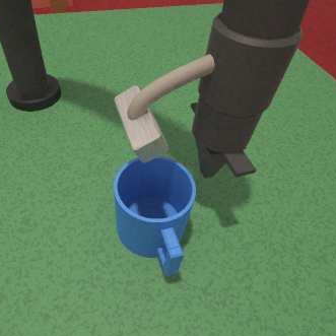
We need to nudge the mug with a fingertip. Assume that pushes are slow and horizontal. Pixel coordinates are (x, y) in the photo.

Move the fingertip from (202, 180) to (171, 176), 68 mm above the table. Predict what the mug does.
It slides, and turns counterclockwise by about 15° (seen from above).
